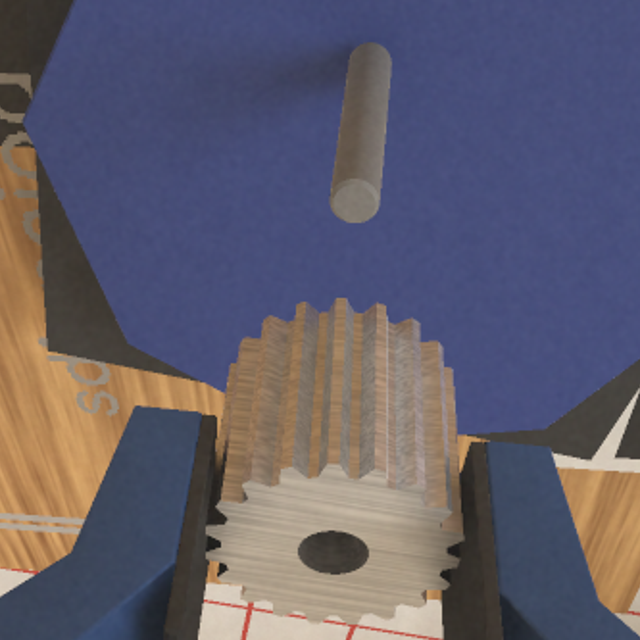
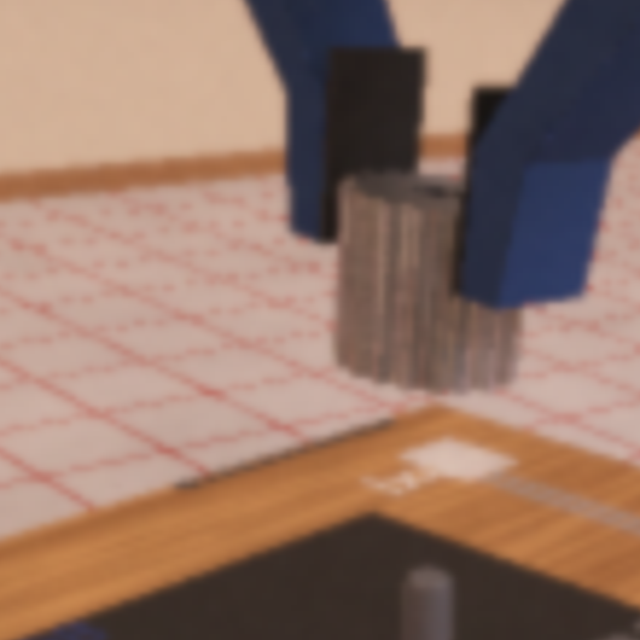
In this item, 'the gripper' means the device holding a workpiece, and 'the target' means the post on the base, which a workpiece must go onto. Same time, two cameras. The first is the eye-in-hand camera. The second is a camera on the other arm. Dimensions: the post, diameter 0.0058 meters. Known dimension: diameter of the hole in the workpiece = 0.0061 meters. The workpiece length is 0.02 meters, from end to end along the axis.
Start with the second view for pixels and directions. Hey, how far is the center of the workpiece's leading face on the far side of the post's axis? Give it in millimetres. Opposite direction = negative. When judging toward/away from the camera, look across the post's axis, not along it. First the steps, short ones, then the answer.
The second view: leading end at (425, 366), post at (428, 575)
The first view: leading end at (340, 390), post at (354, 203)
Let g be the gap along the axis, d the offset away from the second view's camera, and s the offset to the right in the second view
s ≈ -0.9 mm
In the second view it looks 25.0 mm out along the axis: 0.92 g + 0.39 d = 25.0
In the first view it looks 17.4 mm out along the axis: 0.56 g - 0.58 d - 0.59 s = 17.4
Solving: g = 28.0 mm, d = -2.0 mm
So: -2.0

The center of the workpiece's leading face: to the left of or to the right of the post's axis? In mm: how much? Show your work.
Leading end at (425, 366), post at (428, 575)
Gap along the axis ≈ 28.0 mm
Pushed straight on, it lands at (421, 581)
Its miss has a component of 7.4 px left
Scale that way ≈ 7.85 px/mm
Offset = 7.4 / 7.85 = 0.9 mm
So: 0.9 mm left

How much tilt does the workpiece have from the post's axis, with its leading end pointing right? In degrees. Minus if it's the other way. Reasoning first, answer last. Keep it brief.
Leading end at (425, 366)
20 mm back along its center line: (439, 195)
If it were straight, that would be at (428, 194)
The difference has a component of 11.2 px right
At about 8.79 px/mm, that's 11.2 / 8.79 = 1.3 mm
Its back end leans asin(1.3 / 20) = 4° that way, so its leading end points left
So: -4
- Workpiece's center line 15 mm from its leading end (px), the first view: (335, 505)
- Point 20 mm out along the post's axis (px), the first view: (341, 319)
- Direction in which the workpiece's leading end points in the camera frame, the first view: [0.04, -0.77, 0.63]
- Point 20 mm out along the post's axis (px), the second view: (431, 425)
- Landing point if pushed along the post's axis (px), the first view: (358, 219)
